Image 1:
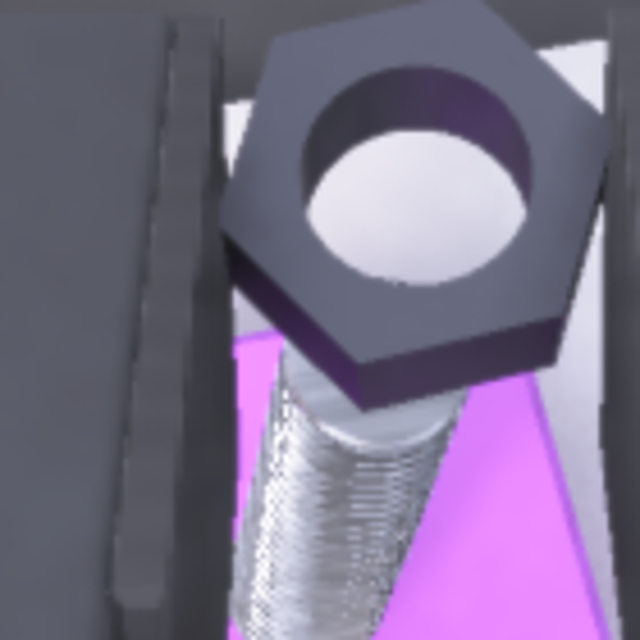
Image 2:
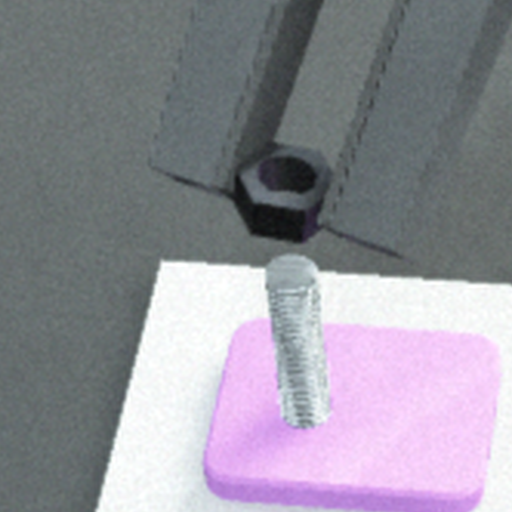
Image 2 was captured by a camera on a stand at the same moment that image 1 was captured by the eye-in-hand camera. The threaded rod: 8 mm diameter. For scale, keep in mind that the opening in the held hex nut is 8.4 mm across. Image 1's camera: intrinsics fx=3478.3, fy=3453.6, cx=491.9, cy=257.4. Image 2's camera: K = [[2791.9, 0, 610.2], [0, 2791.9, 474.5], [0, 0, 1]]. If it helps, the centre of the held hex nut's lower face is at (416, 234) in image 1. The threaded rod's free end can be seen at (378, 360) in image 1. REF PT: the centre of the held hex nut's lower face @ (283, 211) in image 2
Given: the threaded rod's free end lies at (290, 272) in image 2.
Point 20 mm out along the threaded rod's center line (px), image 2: (279, 174)
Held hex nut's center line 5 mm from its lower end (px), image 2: (286, 185)
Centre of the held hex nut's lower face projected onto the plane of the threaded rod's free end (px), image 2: (290, 272)
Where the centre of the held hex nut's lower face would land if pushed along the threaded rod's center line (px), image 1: (378, 360)

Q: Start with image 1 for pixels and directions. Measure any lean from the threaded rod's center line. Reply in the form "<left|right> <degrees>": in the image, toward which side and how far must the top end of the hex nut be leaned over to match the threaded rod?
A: right 5

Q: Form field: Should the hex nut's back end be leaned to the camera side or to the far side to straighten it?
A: The back end should be leaned 7° to the far side.

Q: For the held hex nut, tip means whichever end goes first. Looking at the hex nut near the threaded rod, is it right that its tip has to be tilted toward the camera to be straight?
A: Yes
